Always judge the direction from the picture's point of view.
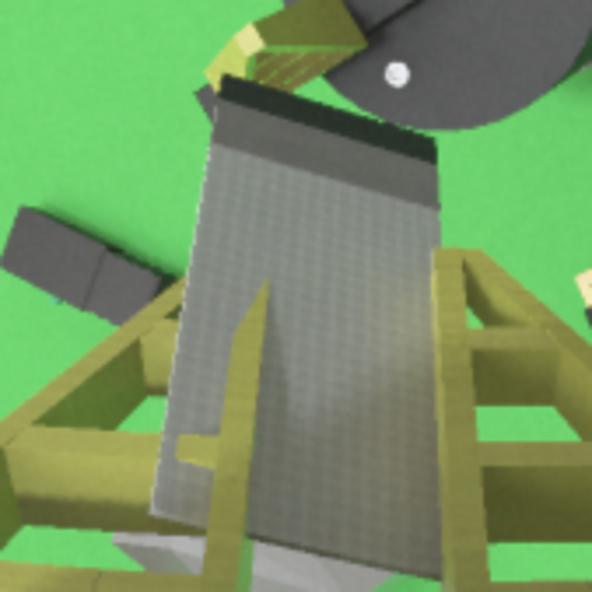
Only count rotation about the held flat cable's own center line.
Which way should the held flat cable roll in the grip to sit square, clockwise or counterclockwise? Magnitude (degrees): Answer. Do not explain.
Counterclockwise, 19.2°
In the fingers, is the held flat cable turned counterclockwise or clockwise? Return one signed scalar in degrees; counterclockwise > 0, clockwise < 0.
-19.2
